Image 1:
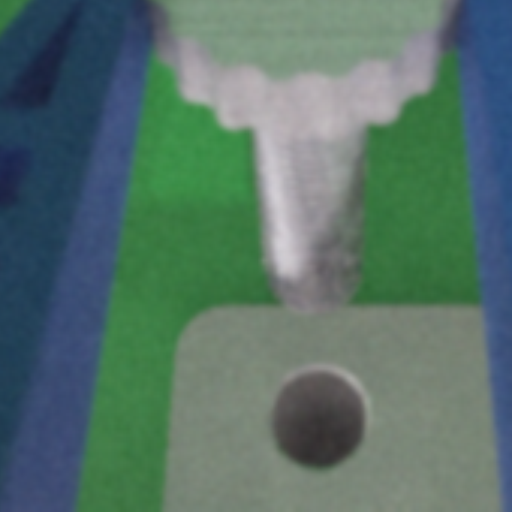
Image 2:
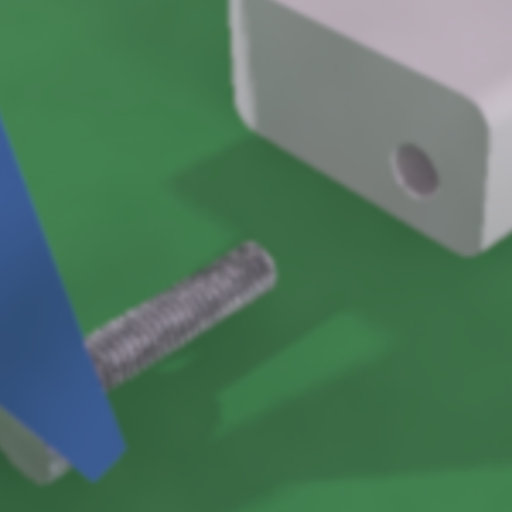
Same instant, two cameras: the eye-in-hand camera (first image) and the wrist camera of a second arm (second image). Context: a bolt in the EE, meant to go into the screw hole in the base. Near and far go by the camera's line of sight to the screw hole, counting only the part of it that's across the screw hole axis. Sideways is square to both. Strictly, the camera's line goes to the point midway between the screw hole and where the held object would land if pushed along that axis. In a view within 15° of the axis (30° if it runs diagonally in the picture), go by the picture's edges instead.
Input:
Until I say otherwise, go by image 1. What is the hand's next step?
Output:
It's lined up and straight, so push it straight in.
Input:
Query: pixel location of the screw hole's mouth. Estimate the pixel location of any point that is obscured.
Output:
(319, 416)
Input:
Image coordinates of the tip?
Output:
(314, 268)
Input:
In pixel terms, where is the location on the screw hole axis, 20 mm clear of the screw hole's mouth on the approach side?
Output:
(317, 350)
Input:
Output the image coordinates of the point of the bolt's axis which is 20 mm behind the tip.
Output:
(310, 170)
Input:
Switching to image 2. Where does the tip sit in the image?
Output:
(259, 265)
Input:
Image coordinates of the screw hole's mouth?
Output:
(414, 171)
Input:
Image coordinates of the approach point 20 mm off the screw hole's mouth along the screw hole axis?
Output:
(343, 215)
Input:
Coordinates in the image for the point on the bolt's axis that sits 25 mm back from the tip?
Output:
(151, 331)
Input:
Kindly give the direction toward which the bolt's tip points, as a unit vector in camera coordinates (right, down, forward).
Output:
[0.74, -0.40, 0.54]
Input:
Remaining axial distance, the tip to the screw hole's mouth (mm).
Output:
41.5 mm
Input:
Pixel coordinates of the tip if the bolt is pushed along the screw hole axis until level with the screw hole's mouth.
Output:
(414, 170)
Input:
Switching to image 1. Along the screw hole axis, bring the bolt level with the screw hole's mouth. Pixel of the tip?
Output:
(318, 419)
